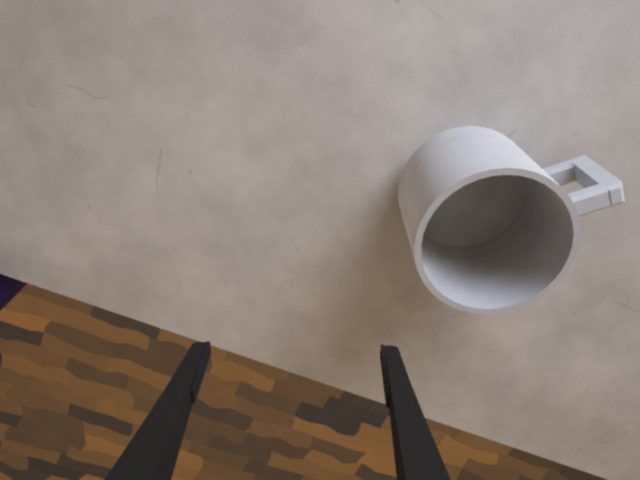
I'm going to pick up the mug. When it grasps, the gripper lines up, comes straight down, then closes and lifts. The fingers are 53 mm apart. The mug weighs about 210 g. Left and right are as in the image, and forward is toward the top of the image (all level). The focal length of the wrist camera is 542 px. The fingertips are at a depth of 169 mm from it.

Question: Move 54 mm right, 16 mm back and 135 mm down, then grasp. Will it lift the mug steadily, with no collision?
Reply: Yes
